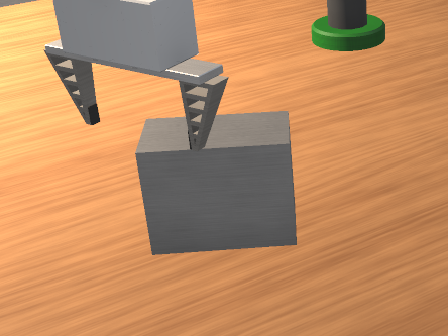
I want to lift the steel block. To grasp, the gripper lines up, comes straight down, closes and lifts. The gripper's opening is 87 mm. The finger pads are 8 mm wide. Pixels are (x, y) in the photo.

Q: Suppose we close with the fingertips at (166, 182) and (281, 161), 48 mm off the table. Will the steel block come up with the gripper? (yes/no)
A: no
